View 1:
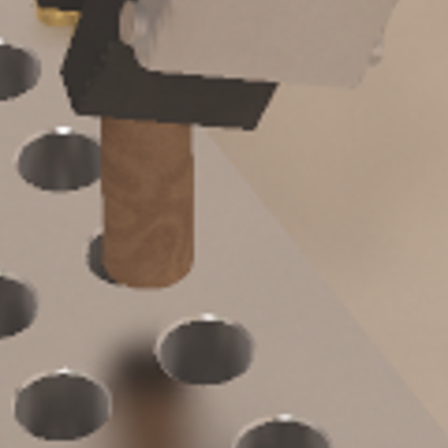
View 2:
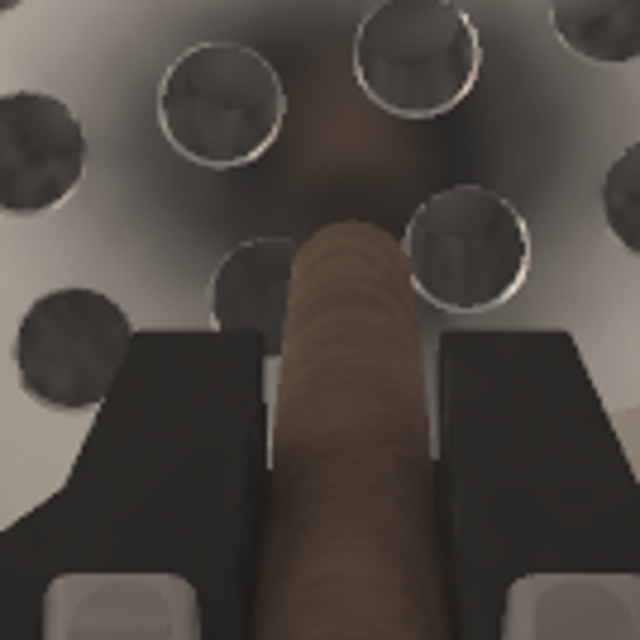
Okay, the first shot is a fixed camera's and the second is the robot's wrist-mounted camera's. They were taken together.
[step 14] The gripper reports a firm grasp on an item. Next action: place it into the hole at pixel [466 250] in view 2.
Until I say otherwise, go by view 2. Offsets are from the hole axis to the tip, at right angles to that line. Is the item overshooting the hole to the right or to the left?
left
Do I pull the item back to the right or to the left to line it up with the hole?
right
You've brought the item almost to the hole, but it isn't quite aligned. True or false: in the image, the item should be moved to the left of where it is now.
False
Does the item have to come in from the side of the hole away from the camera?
No
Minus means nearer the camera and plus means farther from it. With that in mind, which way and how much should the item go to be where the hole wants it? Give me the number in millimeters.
+2 mm
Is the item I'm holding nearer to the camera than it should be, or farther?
It's nearer than it should be.
